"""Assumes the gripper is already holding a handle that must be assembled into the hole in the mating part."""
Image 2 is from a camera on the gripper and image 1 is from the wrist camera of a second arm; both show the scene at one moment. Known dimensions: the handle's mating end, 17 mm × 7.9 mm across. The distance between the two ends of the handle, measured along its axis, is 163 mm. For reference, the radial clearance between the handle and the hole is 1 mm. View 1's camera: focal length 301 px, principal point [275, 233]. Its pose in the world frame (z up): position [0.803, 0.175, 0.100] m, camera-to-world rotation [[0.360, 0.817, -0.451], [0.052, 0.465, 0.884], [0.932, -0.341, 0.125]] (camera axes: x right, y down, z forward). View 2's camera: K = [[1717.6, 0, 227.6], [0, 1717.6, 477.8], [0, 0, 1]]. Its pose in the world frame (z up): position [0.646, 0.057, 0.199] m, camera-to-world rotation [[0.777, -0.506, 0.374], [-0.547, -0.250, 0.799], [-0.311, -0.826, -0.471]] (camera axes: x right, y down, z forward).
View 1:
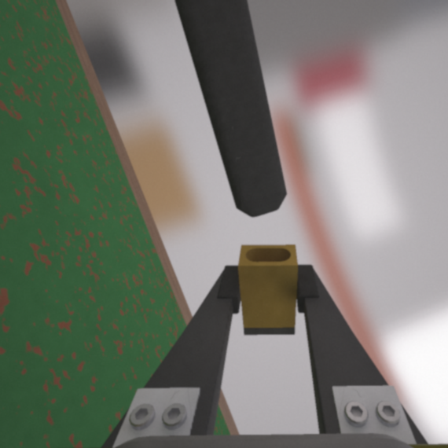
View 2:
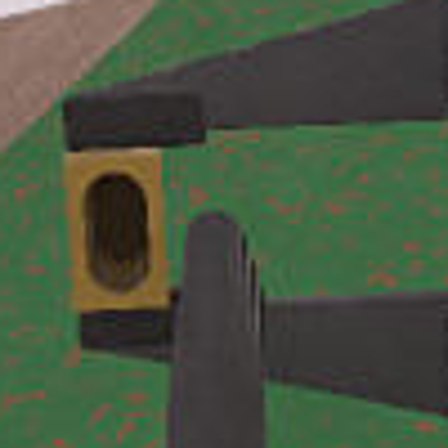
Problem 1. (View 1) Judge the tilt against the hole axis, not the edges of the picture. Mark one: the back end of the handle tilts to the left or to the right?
left
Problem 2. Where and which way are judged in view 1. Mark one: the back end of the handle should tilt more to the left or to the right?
right
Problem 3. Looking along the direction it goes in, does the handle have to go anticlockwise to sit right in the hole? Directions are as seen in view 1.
No
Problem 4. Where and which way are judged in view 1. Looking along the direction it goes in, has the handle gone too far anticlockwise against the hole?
Yes
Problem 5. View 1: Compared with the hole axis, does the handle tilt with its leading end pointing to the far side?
no
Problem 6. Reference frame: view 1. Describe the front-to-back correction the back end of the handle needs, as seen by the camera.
Leaning toward the camera
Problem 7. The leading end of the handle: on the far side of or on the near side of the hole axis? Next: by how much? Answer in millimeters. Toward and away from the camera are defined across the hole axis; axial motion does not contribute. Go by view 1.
near side, 15.8 mm
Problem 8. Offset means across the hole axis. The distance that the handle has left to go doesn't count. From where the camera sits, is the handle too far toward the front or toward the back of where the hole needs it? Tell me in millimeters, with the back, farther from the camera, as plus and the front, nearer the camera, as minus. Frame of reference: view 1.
-15.8 mm
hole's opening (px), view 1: [268, 254]
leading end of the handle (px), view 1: [264, 211]
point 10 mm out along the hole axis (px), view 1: [267, 234]
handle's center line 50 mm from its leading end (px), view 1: [219, 30]
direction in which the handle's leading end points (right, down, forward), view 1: [0.21, 0.87, 0.46]
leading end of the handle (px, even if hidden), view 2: [225, 256]
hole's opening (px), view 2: [116, 233]
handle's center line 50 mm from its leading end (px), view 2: [218, 406]
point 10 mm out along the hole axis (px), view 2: [115, 241]
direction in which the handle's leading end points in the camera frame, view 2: [0.02, -0.46, 0.89]
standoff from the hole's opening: 28.6 mm
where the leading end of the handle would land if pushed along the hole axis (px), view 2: [217, 231]
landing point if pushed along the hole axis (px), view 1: [266, 279]
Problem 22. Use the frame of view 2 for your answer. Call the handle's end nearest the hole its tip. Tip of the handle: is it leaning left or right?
Right.
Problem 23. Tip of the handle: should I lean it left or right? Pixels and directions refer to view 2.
Left.
